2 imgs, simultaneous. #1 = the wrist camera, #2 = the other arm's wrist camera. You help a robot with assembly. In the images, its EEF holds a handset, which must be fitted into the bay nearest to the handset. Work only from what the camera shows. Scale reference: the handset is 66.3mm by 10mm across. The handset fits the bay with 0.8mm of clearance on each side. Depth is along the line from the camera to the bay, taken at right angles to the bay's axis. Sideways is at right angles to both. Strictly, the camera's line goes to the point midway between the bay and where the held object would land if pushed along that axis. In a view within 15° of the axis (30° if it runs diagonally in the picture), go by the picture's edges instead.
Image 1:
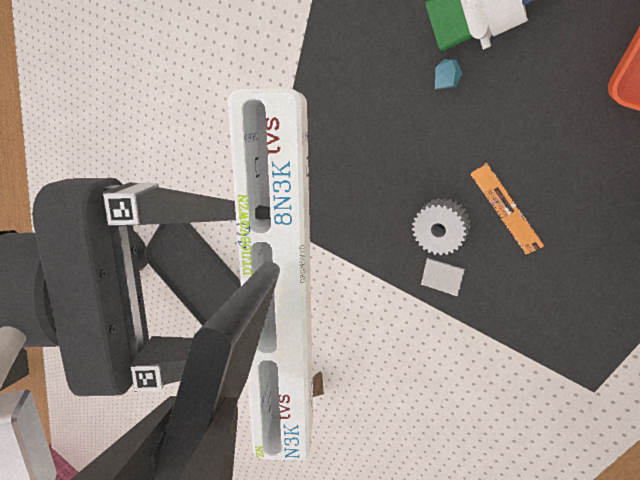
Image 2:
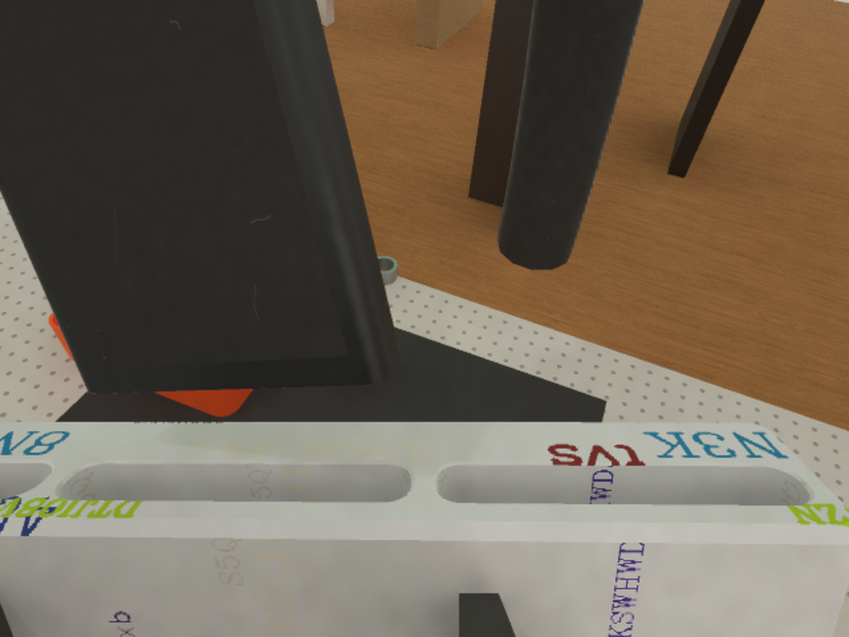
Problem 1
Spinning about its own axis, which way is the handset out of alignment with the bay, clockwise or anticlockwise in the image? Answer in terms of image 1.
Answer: It's out clockwise.
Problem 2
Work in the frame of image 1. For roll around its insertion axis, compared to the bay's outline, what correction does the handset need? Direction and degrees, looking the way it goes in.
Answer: Counterclockwise 17°
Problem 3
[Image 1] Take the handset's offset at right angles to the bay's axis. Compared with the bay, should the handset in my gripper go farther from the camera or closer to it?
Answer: It should go closer to the camera.
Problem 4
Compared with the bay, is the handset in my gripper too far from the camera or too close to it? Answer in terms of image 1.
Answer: It's too far from the camera.
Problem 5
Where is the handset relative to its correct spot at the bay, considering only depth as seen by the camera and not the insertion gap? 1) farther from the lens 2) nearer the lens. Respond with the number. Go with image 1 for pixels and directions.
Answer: 1
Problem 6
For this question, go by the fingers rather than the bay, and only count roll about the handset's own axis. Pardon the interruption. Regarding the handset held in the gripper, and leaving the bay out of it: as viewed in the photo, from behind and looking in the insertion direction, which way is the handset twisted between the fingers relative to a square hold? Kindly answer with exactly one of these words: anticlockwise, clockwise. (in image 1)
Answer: clockwise
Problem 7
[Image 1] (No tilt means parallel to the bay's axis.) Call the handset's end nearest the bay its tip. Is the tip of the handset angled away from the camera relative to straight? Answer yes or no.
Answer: yes
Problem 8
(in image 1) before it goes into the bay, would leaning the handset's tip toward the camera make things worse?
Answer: no
